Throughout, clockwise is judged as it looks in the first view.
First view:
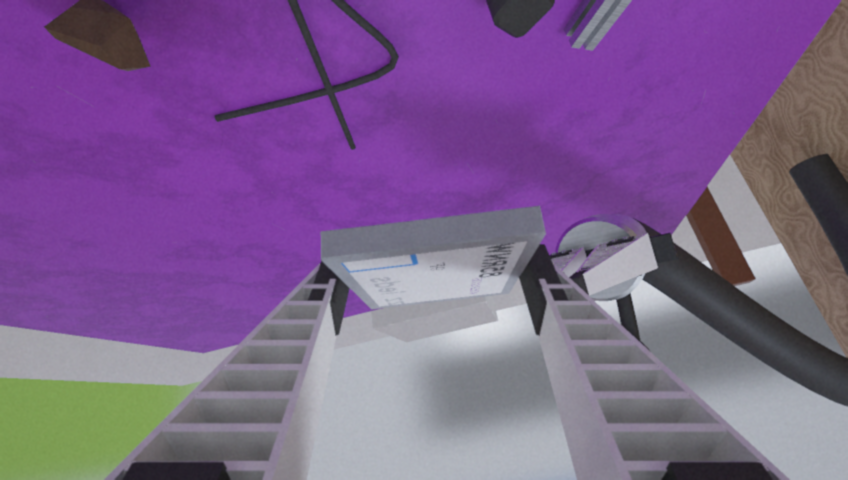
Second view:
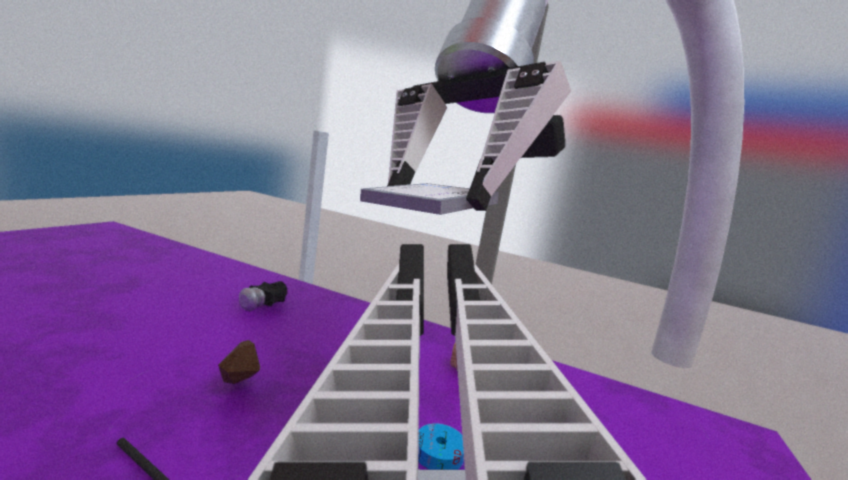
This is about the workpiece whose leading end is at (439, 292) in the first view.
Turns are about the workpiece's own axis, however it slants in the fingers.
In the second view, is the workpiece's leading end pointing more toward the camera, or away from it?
Toward
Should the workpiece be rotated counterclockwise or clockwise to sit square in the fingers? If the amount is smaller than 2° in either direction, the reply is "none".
Clockwise
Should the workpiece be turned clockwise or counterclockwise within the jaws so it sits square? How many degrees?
6° clockwise
